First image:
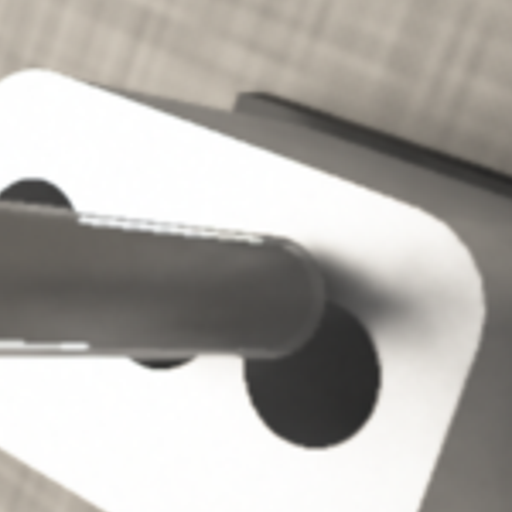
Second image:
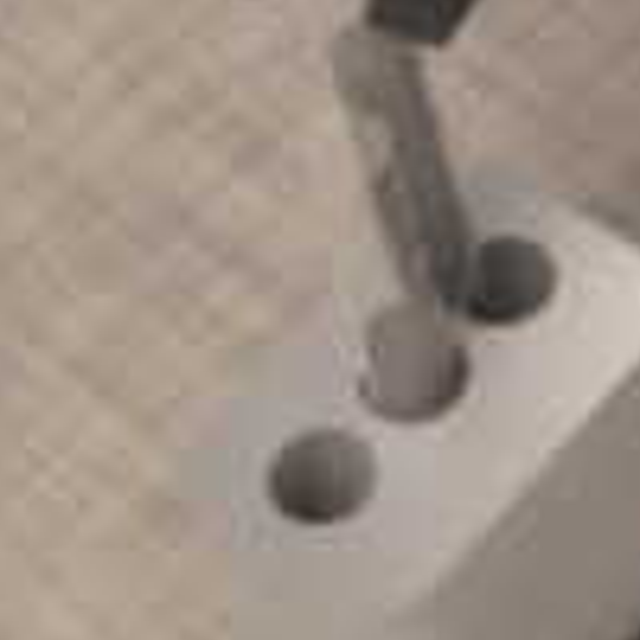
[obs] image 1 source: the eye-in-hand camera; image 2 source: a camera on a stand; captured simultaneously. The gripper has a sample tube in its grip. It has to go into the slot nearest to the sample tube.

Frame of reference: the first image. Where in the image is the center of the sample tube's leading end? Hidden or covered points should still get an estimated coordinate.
(272, 295)
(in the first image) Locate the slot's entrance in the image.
(309, 373)
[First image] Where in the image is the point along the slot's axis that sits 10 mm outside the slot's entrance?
(254, 374)
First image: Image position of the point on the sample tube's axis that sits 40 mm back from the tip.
(8, 278)
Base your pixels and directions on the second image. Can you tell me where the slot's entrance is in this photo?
(503, 281)
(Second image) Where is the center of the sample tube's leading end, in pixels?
(441, 284)
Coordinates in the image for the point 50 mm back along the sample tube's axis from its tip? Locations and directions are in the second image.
(367, 46)
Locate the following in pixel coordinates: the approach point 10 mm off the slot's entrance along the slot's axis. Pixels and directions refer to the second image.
(491, 237)
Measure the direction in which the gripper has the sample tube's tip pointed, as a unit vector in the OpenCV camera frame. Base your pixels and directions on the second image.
[0.11, 0.53, 0.84]
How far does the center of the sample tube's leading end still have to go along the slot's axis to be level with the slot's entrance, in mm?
1 mm
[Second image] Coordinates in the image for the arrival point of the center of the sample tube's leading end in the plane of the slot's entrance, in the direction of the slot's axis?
(442, 290)
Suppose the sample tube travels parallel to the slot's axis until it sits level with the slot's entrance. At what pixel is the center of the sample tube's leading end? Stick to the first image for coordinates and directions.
(280, 295)
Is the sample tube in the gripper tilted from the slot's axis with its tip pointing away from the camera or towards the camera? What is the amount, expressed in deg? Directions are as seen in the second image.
0°
